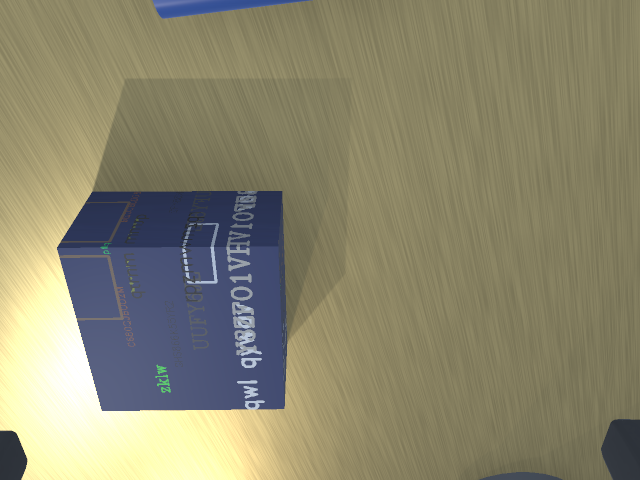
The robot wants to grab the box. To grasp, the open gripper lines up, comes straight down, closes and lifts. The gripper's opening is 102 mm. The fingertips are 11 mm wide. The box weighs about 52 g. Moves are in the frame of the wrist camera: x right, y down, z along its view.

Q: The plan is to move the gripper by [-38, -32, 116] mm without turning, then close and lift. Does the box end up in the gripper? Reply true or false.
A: true

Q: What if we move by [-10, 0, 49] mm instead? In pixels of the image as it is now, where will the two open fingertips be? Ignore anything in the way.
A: [78, 381] and [478, 374]
